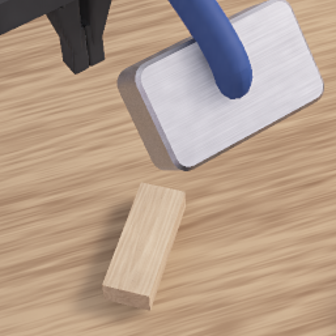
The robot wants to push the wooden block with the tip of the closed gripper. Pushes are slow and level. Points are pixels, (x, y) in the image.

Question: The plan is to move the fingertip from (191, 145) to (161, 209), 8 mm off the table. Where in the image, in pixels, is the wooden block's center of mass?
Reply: (145, 244)

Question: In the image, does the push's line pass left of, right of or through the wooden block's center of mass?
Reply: Through it

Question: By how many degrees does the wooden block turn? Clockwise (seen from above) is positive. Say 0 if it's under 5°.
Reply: 0
